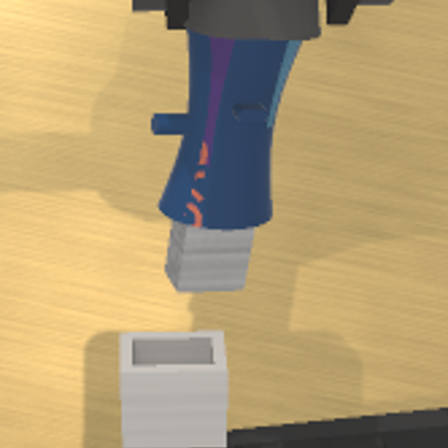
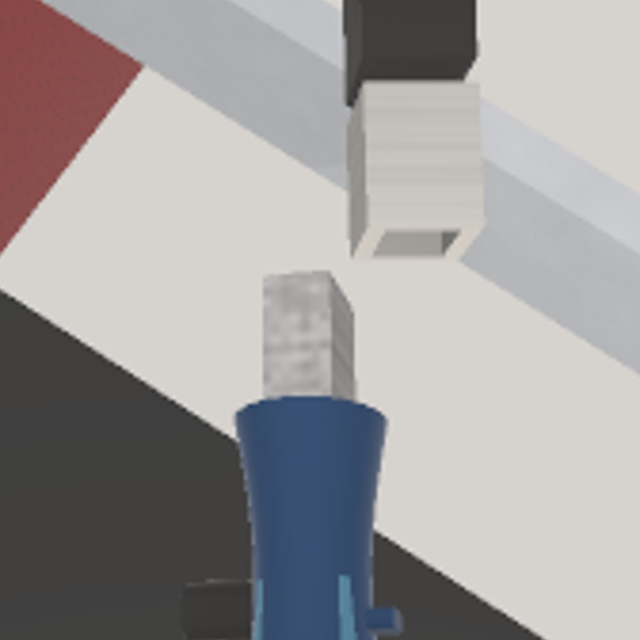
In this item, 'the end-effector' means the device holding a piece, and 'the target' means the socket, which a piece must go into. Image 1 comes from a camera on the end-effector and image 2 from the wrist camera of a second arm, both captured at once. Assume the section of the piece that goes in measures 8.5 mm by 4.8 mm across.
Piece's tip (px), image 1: (203, 282)
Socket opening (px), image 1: (172, 351)
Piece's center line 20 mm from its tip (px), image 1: (229, 128)
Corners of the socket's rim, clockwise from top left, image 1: (132, 339), (211, 337), (214, 363), (132, 365)
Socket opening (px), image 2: (414, 244)
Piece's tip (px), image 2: (309, 291)
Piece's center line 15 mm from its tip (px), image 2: (312, 495)
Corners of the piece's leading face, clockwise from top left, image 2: (264, 275), (328, 270), (351, 306), (290, 311)
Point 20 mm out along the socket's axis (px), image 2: (424, 512)
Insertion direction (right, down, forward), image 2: [-0.02, -0.98, 0.20]
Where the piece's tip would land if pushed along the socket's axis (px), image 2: (307, 233)
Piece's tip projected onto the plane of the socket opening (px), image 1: (203, 313)
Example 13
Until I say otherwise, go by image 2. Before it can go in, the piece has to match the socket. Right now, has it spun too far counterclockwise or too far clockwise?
counterclockwise
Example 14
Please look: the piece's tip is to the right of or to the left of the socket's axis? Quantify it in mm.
8 mm left
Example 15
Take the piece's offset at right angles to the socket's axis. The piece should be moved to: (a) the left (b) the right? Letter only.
b
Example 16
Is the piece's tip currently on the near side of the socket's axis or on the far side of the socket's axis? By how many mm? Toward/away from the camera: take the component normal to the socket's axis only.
5 mm to the near side
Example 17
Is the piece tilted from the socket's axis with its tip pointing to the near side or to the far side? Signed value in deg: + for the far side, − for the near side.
9
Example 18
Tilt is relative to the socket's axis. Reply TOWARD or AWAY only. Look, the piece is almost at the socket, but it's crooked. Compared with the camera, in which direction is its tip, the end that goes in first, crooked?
AWAY
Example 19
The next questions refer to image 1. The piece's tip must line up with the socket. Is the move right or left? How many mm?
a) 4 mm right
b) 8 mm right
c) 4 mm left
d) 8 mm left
c
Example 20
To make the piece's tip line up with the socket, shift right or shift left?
Left
